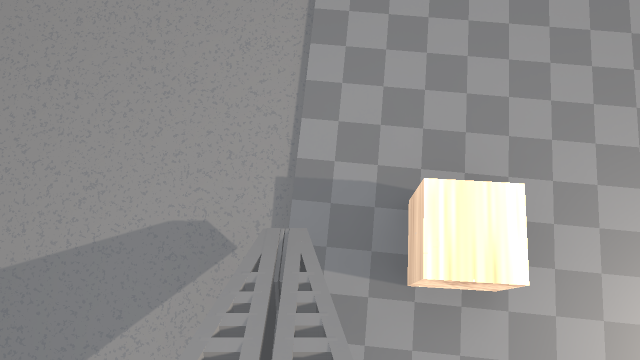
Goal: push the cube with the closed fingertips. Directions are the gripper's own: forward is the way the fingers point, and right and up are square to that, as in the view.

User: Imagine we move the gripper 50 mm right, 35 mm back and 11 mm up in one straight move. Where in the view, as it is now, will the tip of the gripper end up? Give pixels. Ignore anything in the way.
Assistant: (563, 313)

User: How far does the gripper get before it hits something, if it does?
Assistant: All the way

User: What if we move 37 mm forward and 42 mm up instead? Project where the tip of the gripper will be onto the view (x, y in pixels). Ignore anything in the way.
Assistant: (288, 31)

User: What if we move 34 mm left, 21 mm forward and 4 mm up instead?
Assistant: (165, 184)
